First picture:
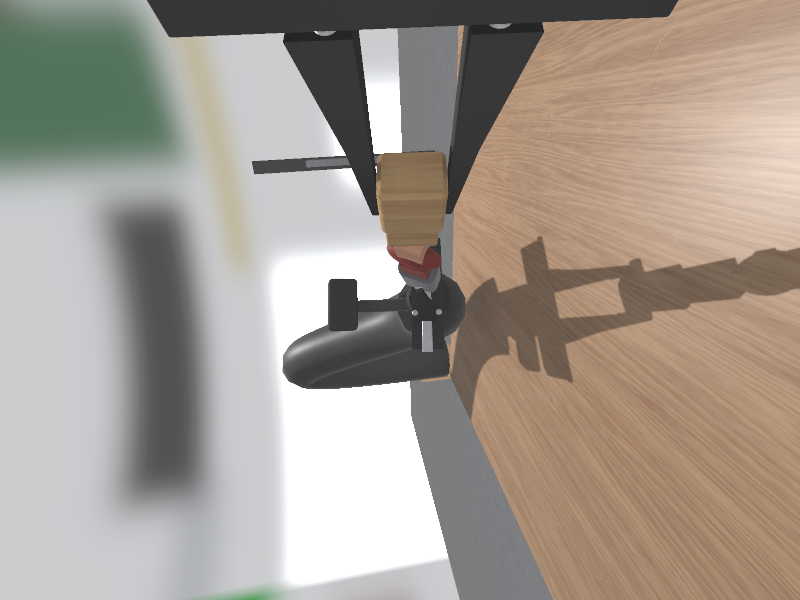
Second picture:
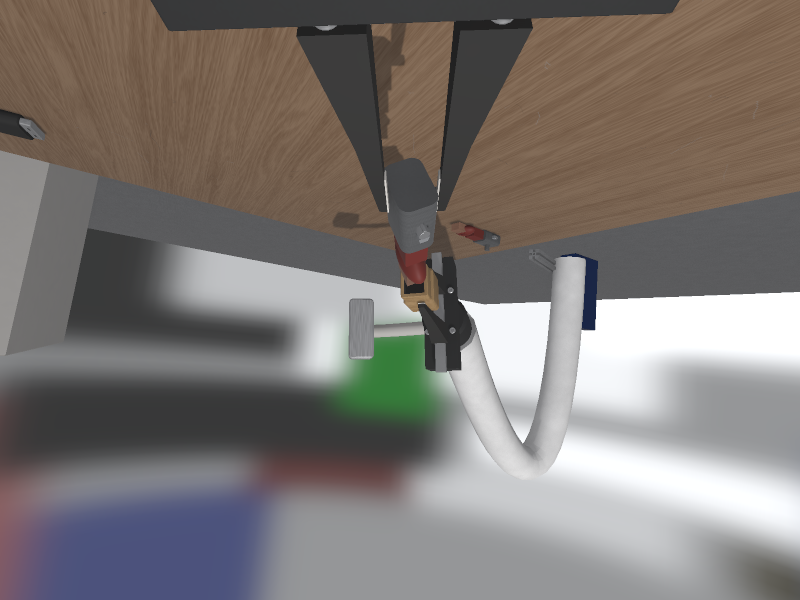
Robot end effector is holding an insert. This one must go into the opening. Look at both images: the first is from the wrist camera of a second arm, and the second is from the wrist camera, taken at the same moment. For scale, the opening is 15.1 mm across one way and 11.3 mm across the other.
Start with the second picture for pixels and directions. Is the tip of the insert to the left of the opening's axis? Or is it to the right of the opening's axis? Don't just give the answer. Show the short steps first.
Leading end at (410, 273), opening at (413, 280)
Gap along the axis ≈ 15.2 mm
Pushed straight in, it lands at (416, 281)
Its miss has a component of 2.5 px to the right
Scale that way ≈ 1.61 px/mm
Offset = 2.5 / 1.61 = 1.6 mm
Final answer: right
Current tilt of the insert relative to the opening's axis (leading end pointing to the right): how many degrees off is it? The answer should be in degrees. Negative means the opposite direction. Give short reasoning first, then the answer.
Leading end at (410, 273)
50 mm back along its center line: (410, 226)
If it were straight, that would be at (385, 239)
The difference has a component of 24.5 px to the right
At about 2.19 px/mm, that's 24.5 / 2.19 = 11.2 mm
Its back end leans asin(11.2 / 50) = 13° that way, so its leading end points to the left
Final answer: -13
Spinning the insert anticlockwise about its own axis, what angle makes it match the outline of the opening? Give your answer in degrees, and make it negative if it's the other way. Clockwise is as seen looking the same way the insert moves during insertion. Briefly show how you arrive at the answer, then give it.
Across its leading end, its midline runs from (403, 276) to (417, 271)
Matched to the opening, that would run from (402, 274) to (418, 273)
So it's rolled about 21° anticlockwise
Final answer: -21
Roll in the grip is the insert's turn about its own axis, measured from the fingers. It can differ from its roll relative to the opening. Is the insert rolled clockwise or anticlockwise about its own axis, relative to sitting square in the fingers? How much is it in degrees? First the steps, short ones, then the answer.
Across its leading end, its midline runs from (403, 276) to (417, 271)
Square in the fingers, that would run from (402, 274) to (418, 273)
So it's rolled about 21° anticlockwise
Final answer: 21° anticlockwise
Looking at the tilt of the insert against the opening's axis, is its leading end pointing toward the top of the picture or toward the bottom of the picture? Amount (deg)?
6° down
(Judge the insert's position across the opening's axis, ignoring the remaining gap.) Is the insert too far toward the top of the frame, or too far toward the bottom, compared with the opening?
Too far toward the bottom
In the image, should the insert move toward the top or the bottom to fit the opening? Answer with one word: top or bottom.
top
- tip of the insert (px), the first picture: (409, 244)
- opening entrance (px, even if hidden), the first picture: (411, 229)
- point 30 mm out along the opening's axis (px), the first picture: (412, 261)
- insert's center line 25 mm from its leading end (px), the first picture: (415, 257)
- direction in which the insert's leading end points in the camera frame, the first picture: [-0.14, -0.15, -0.98]
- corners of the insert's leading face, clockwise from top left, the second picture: (399, 267), (413, 262), (422, 280), (407, 286)
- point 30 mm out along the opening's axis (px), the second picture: (401, 264)
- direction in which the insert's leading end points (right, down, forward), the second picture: [0.04, 0.36, 0.93]
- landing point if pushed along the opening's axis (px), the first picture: (409, 225)
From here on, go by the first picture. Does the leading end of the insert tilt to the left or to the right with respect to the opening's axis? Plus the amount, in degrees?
6° left
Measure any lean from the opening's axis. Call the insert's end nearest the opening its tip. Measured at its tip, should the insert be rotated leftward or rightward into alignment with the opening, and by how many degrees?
Rightward, 6°
